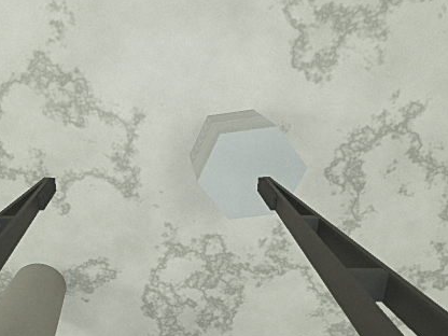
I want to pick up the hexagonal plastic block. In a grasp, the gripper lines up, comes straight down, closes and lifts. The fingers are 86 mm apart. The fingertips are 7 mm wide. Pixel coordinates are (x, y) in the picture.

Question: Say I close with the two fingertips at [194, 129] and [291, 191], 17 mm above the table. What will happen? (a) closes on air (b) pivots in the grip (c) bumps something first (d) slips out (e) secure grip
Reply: e
